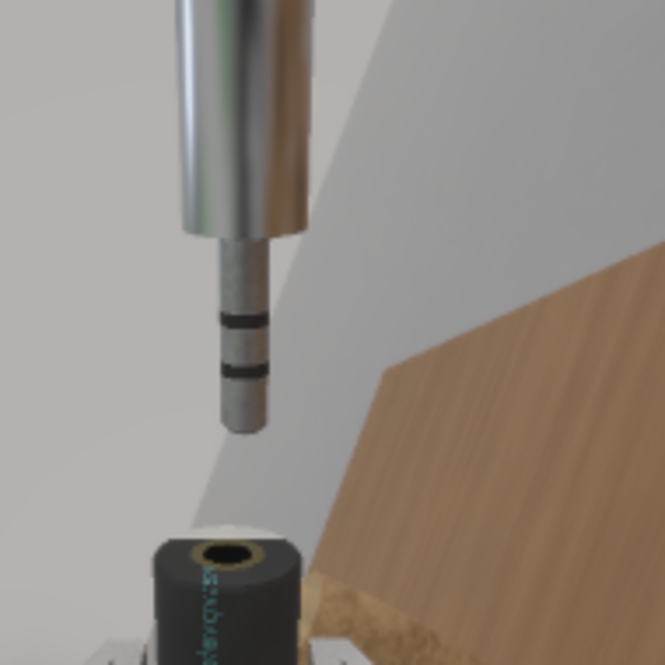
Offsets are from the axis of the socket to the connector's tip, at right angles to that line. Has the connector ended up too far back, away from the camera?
No
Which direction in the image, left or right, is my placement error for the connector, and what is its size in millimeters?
Right, 1.3 mm
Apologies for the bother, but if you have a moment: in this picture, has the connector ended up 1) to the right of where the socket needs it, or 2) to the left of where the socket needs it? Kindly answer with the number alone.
1
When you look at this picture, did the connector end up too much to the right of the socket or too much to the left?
right
